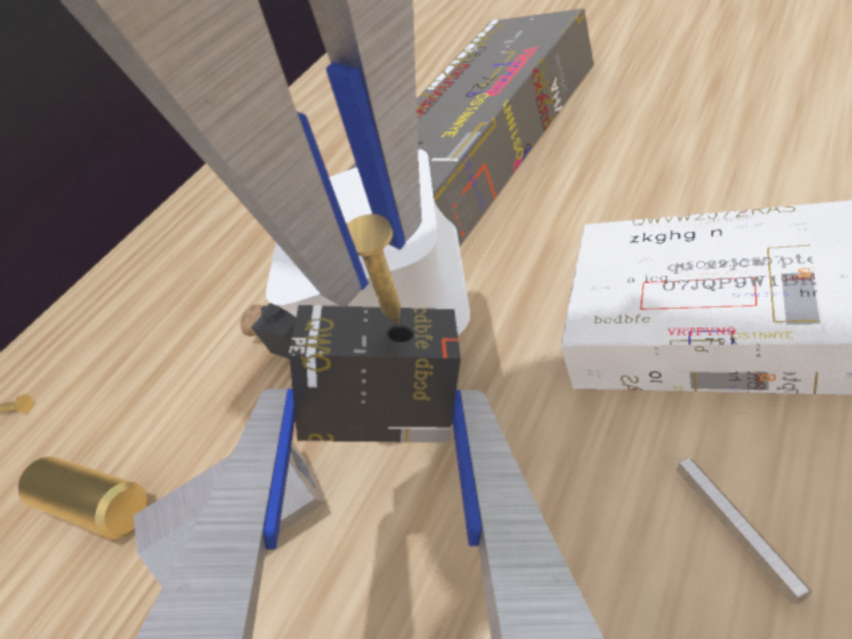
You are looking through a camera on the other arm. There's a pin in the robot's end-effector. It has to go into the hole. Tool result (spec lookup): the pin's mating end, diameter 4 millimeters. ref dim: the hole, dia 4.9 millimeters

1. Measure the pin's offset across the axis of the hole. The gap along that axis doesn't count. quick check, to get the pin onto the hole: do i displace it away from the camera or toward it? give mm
toward the camera, 2.6 mm

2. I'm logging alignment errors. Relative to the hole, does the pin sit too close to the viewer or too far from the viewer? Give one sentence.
It sits too far from the viewer.

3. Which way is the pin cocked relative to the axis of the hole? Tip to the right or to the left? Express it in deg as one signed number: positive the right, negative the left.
+13

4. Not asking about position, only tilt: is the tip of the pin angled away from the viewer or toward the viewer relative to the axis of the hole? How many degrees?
16° away

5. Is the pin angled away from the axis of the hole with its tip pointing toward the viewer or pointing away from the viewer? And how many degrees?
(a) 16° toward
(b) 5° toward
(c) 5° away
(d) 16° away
d
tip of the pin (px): (396, 323)
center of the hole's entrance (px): (400, 333)
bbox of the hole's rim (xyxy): [388, 325, 412, 341]
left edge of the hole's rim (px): (388, 332)
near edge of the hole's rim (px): (399, 341)
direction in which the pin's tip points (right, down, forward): [0.16, 0.57, 0.80]
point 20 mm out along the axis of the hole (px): (405, 249)

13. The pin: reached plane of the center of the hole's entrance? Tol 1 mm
yes
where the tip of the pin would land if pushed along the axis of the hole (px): (396, 324)
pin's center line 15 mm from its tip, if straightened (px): (399, 262)
